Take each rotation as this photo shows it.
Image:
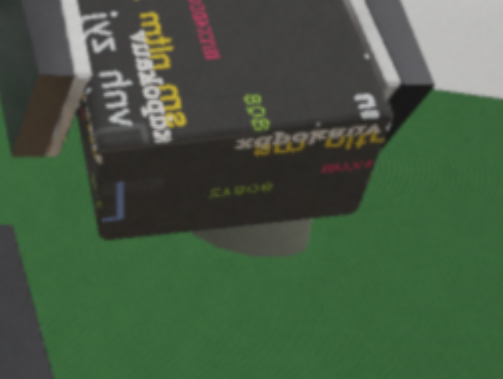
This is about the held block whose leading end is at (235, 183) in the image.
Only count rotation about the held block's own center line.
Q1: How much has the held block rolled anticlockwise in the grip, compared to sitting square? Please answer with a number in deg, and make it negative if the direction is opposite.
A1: 14
